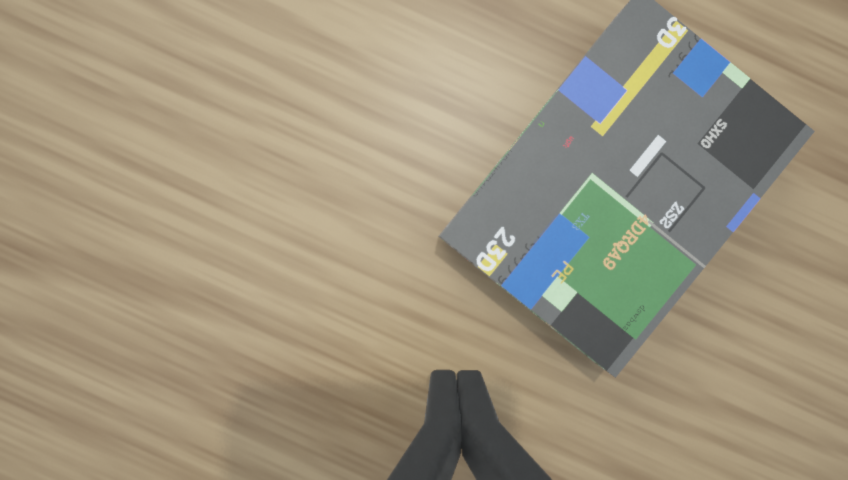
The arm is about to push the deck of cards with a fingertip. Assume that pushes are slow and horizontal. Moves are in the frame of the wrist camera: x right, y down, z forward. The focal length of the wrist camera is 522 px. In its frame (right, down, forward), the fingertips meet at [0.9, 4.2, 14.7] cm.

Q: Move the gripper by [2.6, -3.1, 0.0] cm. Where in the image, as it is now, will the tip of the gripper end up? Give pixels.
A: [547, 280]

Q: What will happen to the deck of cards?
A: It slides along with almost no turn.

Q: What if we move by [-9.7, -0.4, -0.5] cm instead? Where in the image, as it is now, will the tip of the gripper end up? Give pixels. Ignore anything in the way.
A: [102, 380]

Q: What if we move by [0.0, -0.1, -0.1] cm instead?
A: [456, 386]

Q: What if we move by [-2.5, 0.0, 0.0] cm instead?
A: [368, 388]

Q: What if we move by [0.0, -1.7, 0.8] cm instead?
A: [454, 322]
